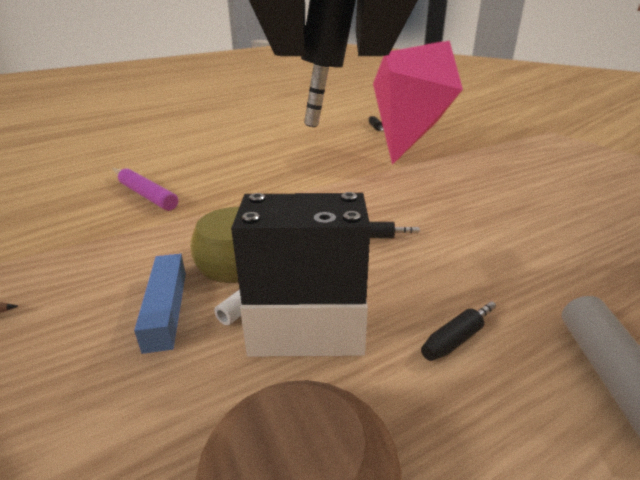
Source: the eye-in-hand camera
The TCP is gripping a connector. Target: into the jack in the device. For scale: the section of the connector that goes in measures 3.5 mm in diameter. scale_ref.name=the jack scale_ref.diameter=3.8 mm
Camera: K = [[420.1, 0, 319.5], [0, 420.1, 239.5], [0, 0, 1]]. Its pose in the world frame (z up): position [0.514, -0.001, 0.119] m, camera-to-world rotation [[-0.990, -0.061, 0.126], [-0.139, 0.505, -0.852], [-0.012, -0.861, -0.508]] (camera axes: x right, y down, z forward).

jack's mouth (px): (324, 217)
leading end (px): (310, 125)
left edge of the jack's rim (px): (318, 217)
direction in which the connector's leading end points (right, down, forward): [-0.18, 0.86, 0.48]
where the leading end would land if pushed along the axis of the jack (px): (313, 254)
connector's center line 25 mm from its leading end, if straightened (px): (308, 3)
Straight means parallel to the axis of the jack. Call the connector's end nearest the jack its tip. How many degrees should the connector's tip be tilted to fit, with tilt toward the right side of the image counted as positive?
11.1°
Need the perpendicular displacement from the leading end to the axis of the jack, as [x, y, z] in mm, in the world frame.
[-0.1, -22.8, 0.0]
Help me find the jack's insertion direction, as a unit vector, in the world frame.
[0.00, 0.00, -1.00]
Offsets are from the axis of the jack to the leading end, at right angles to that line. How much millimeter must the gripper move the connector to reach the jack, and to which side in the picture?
3.4 mm to the right
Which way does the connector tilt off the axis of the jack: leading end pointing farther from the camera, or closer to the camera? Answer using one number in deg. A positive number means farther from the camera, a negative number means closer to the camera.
-0.9
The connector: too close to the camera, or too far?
Too close
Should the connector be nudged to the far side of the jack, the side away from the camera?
Yes
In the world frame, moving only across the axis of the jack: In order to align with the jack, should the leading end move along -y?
yes
